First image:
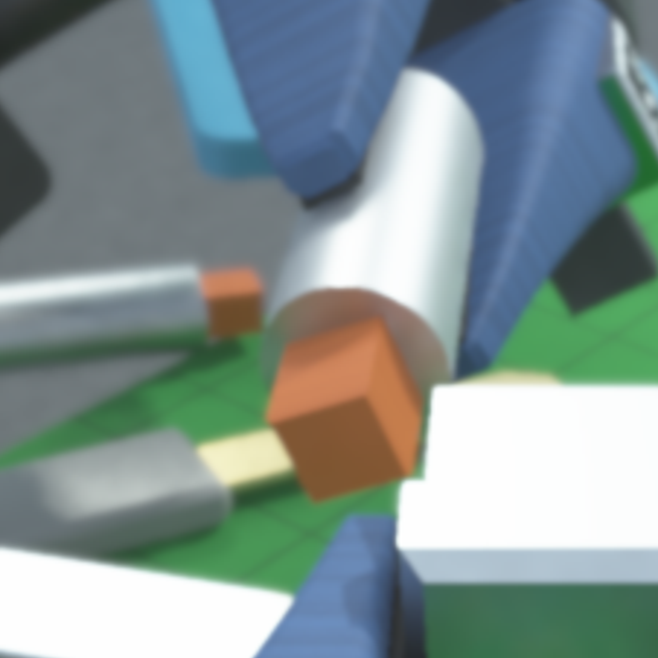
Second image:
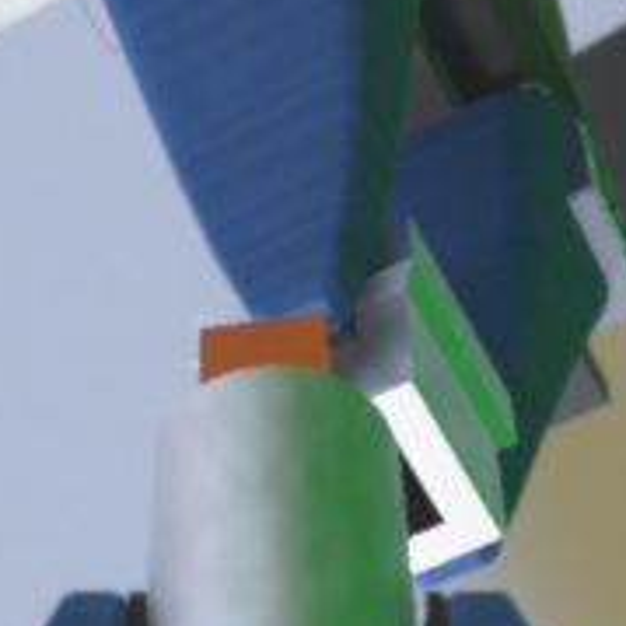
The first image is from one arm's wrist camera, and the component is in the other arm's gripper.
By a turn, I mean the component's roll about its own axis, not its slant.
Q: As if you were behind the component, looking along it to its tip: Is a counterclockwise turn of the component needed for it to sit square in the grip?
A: No
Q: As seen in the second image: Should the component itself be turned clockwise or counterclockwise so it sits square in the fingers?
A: Clockwise
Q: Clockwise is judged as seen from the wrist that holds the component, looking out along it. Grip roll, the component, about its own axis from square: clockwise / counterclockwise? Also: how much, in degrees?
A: 8° counterclockwise
